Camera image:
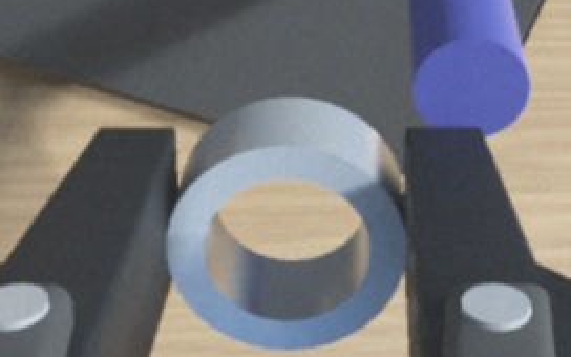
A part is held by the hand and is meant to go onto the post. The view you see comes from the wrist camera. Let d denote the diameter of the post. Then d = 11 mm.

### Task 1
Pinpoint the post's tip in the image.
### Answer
(471, 89)

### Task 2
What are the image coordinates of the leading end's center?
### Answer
(291, 194)

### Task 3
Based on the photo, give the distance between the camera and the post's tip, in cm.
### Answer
11.1 cm

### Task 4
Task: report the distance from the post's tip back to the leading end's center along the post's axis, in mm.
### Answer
1 mm

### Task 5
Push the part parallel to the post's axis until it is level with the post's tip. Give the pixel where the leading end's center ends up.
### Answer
(292, 189)

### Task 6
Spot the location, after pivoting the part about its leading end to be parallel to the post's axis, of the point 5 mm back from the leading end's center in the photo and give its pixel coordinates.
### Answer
(288, 227)

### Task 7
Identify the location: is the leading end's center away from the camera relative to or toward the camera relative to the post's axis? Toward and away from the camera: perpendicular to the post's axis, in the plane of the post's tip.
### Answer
Away

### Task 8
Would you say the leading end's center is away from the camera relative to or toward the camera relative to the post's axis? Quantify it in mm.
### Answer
Away, 11 mm

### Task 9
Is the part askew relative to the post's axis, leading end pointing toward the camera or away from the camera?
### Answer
Away

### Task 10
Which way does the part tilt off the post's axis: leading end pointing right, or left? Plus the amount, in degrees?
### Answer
Left, 1°
